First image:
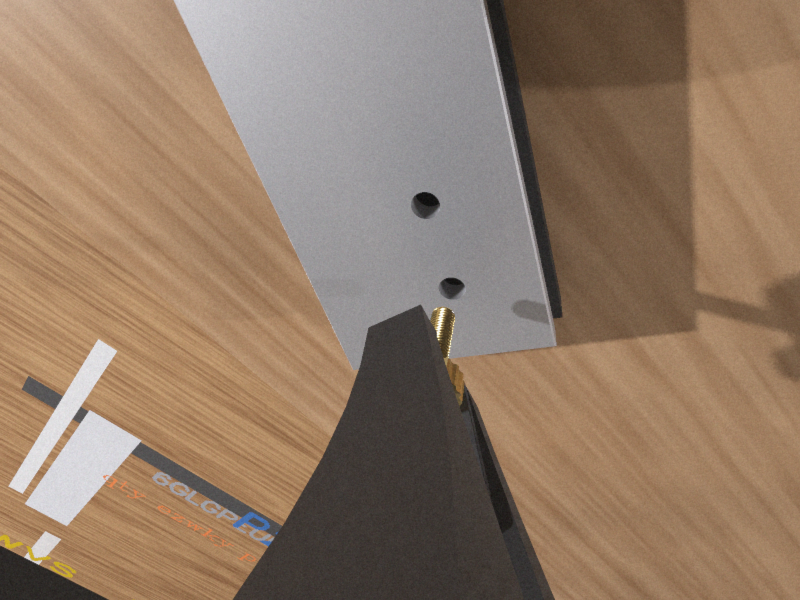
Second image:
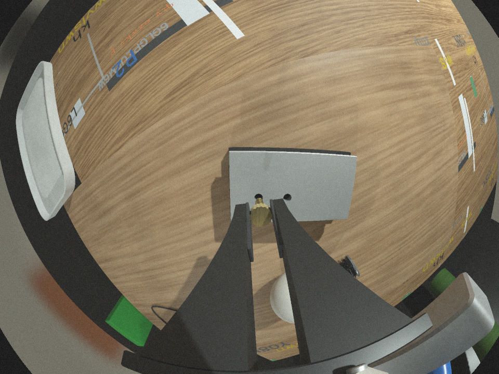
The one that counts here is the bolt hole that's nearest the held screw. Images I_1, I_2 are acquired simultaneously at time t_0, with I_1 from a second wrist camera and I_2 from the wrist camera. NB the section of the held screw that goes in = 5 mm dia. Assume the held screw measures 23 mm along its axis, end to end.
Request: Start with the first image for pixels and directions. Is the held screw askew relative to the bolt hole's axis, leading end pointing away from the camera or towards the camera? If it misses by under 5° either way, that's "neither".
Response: neither
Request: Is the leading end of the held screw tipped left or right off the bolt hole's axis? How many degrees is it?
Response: 0°
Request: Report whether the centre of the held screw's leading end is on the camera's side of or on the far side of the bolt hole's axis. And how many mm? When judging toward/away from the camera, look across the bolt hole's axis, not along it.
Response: far side, 0.4 mm
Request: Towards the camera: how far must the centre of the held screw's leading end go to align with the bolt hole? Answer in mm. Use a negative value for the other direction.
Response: +0.4
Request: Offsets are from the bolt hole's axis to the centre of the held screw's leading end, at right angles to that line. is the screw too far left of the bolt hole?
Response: yes
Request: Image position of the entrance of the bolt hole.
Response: (452, 288)
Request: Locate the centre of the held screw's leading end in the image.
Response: (443, 315)
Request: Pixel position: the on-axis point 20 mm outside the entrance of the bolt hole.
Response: (440, 348)
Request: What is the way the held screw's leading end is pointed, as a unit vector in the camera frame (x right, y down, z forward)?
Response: [0.18, -0.59, 0.79]
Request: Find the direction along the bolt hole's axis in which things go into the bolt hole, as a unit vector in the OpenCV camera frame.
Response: [0.18, -0.59, 0.79]
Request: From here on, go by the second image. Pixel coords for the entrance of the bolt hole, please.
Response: (258, 197)
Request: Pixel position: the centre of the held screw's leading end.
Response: (259, 201)
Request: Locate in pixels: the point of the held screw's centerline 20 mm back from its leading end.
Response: (260, 214)
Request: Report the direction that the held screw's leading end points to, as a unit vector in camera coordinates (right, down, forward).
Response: [-0.01, -0.27, 0.96]
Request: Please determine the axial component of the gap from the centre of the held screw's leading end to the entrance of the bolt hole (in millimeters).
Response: 9.4 mm
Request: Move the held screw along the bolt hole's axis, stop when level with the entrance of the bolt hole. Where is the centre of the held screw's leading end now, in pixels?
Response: (258, 196)
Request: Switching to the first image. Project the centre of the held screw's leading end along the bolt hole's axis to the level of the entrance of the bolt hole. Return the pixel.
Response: (448, 289)
